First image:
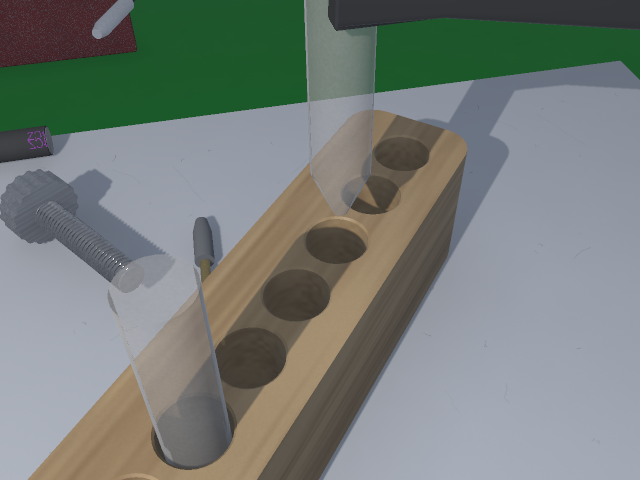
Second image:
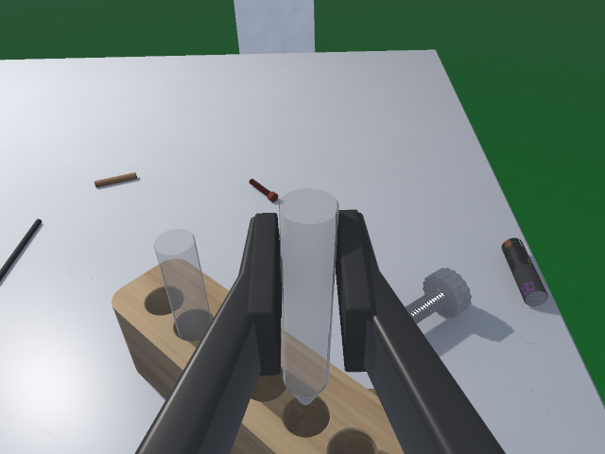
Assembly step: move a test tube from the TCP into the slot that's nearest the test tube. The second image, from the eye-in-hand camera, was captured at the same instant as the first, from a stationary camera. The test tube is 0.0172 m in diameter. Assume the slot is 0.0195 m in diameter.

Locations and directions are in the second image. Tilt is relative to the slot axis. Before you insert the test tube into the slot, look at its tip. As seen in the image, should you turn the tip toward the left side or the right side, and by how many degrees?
The right side, 2 degrees
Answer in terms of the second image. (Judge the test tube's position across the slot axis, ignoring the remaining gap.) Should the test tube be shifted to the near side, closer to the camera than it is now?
No
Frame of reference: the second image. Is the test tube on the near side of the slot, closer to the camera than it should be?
Yes
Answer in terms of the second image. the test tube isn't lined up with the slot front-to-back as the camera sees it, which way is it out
forward, toward the camera
